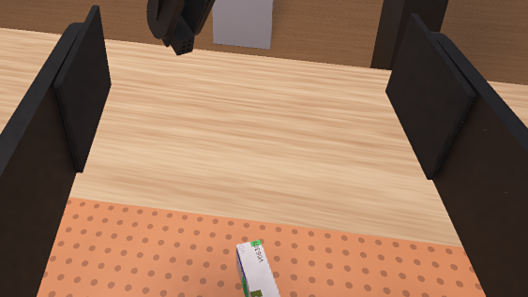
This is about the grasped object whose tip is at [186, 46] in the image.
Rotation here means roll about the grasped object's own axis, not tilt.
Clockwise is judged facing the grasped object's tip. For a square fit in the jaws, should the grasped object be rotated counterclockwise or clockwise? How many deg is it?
Clockwise, 13°
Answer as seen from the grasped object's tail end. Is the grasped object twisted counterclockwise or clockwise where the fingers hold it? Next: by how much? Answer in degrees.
Clockwise, 13°
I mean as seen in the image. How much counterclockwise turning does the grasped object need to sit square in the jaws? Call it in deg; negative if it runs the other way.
-13
